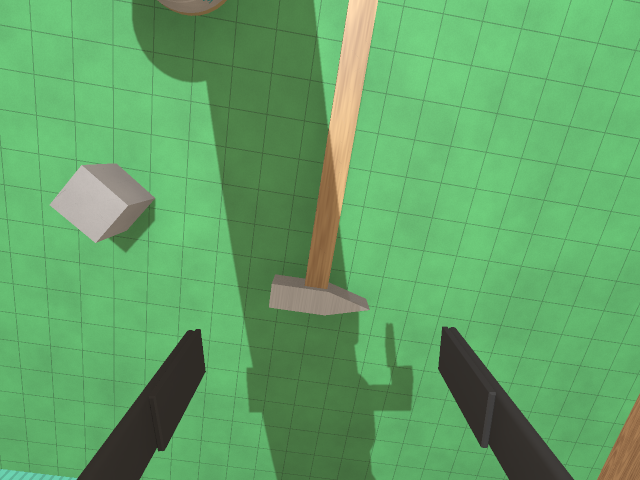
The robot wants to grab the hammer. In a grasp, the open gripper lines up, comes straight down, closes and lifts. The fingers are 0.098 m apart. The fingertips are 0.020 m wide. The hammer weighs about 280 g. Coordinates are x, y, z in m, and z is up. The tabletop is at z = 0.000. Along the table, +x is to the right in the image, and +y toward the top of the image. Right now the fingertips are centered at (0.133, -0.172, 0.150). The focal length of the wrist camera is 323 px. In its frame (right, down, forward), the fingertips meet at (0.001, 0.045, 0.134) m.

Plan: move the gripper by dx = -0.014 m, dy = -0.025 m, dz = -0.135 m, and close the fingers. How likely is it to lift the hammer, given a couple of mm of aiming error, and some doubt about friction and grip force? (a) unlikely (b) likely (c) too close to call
c
